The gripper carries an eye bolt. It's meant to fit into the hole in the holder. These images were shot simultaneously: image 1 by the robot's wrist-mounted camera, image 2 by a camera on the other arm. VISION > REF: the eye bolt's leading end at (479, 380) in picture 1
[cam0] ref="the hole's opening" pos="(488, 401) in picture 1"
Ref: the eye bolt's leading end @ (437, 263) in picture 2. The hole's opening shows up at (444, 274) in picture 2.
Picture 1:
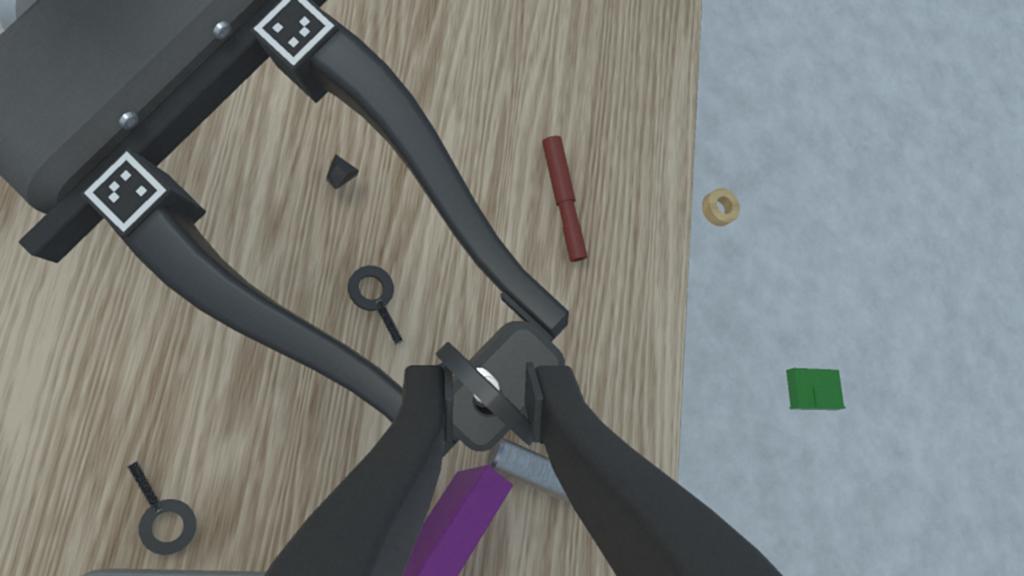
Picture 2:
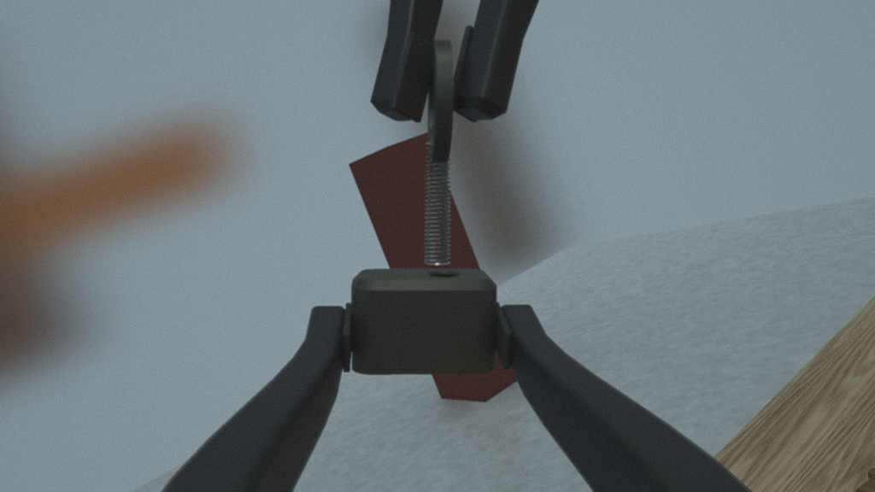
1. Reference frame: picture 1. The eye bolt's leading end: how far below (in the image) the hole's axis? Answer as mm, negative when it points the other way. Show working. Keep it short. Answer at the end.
Leading end at (479, 380), hole at (488, 401)
Gap along the axis ≈ 3.4 mm
Pushed straight in, it lands at (478, 379)
Its miss has a component of 21.9 px toward the top of the picture
Scale that way ≈ 4.09 px/mm
Offset = 21.9 / 4.09 = 5.4 mm
=> -5.4
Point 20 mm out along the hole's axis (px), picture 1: (494, 409)
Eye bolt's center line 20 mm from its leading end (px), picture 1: (484, 386)
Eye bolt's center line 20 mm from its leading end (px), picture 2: (438, 174)
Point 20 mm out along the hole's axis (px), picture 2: (445, 188)
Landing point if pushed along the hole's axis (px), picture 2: (437, 278)

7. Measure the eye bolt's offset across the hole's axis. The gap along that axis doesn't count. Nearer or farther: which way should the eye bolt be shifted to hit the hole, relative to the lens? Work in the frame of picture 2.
Farther

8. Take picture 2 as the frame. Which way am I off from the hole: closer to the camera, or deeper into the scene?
Closer to the camera.
